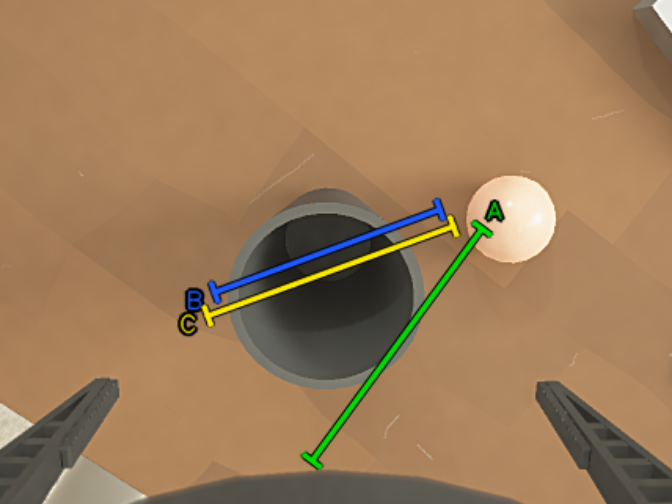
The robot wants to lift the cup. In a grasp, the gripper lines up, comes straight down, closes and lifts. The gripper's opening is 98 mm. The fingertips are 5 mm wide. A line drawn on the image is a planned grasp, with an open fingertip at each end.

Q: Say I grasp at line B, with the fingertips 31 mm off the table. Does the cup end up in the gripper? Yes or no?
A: Yes
